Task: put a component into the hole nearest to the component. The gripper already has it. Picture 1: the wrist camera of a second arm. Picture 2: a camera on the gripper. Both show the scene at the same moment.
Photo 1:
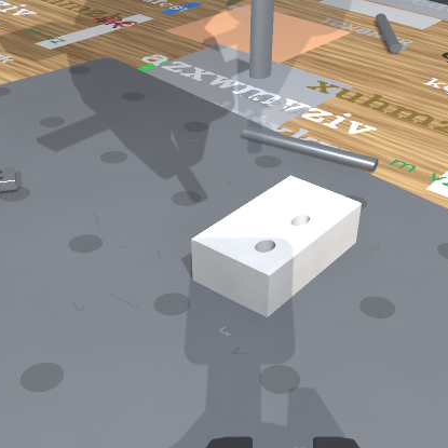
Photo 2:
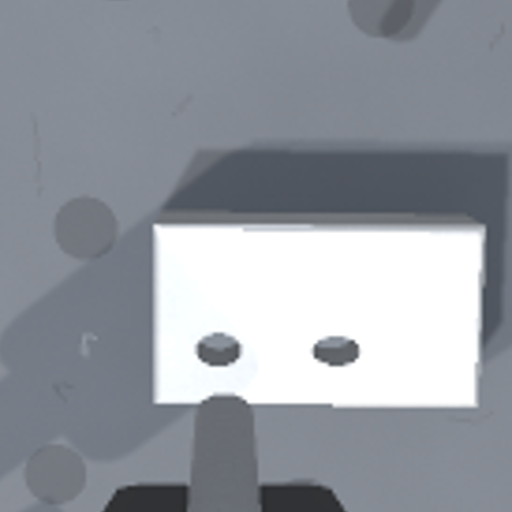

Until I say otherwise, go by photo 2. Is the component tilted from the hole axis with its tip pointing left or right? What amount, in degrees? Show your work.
Tip at (224, 414)
30 mm back along its center line: (224, 494)
If it were straight, that would be at (224, 494)
The difference has a component of 0.0 px left
At about 9.15 px/mm, that's 0.0 / 9.15 = 0.0 mm
Its back end leans asin(0.0 / 30) = 0° that way
So: 0 deg
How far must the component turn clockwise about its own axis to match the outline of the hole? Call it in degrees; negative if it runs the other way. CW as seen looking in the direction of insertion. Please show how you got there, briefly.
Across its tip, its midline runs from (195, 414) to (252, 413)
Matched to the hole, that would run from (195, 414) to (252, 414)
So it's rolled about 2° counterclockwise
So: 2
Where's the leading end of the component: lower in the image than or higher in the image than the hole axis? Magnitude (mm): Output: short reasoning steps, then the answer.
Tip at (224, 414), hole at (218, 350)
Gap along the axis ≈ 58.1 mm
Pushed straight in, it lands at (224, 321)
Its miss has a component of 28.8 px up in the image
Scale that way ≈ 5.36 px/mm
Offset = 28.8 / 5.36 = 5.4 mm
So: 5.4 mm higher
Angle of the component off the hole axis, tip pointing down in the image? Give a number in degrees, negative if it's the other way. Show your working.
Tip at (224, 414)
30 mm back along its center line: (224, 494)
If it were straight, that would be at (224, 494)
The difference has a component of 0.0 px down in the image
At about 8.78 px/mm, that's 0.0 / 8.78 = 0.0 mm
Its back end leans asin(0.0 / 30) = 0° that way
So: 0
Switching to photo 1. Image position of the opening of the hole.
(265, 246)
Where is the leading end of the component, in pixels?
(260, 74)
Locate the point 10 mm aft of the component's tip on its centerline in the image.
(261, 40)
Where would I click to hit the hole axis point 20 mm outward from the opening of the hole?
(267, 194)
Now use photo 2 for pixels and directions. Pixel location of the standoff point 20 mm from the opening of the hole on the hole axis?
(218, 378)
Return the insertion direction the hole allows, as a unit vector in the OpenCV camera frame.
[0.00, -0.14, 0.99]
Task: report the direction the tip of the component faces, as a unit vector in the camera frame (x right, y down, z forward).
[0.00, -0.14, 0.99]
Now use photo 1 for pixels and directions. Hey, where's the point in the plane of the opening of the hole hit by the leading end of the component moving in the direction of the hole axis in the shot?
(254, 239)
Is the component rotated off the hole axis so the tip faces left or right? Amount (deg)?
0 deg
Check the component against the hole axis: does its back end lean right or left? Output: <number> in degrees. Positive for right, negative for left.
0
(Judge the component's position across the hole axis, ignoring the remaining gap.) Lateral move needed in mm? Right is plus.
3.8 mm
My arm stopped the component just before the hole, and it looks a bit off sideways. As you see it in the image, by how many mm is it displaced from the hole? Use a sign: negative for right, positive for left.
+3.8 mm
